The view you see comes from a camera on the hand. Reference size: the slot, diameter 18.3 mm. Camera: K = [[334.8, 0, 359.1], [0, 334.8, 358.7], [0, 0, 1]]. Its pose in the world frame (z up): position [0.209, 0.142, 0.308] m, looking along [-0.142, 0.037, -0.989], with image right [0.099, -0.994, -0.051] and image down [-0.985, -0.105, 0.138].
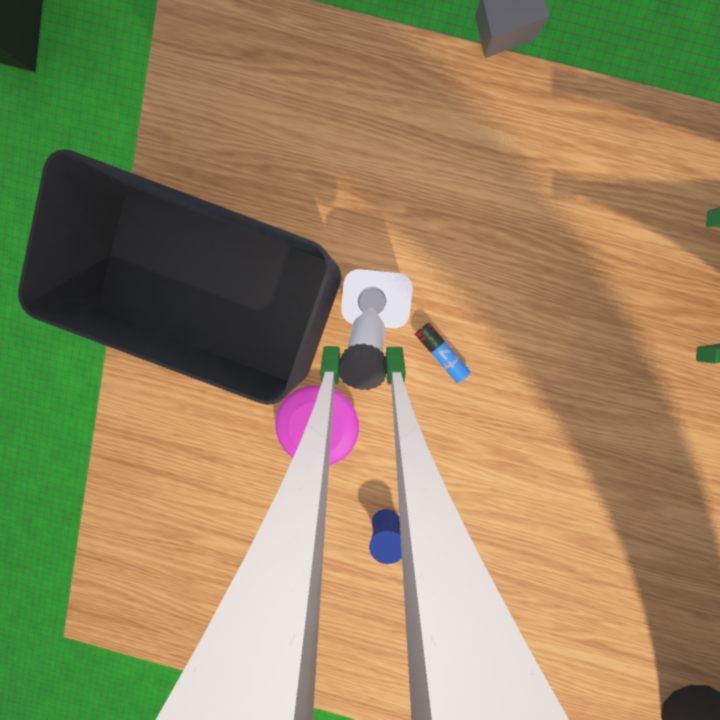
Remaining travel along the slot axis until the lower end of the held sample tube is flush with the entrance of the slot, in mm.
Unclear from nearly end-on: roughly 20 to 43 mm. A side view would help.
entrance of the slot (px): (371, 301)
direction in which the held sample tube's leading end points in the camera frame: [0.11, -0.67, 0.73]
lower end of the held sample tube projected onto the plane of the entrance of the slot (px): (372, 311)
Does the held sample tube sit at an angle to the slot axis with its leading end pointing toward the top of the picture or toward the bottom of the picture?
up
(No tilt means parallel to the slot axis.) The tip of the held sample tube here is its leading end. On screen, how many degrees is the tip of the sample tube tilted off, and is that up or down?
34.4°, up
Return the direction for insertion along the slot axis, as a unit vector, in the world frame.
[0.00, 0.00, -1.00]
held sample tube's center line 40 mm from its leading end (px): (363, 361)
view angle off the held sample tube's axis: 34.5°
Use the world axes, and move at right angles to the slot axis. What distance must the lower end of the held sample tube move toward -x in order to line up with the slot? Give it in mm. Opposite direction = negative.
-6
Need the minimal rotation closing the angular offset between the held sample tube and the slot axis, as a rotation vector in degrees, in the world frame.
[1, 35, 0]
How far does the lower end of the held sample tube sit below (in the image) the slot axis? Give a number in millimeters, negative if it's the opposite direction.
6
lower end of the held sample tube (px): (371, 311)
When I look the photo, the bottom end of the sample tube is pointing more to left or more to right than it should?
right
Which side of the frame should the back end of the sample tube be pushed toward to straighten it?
Right
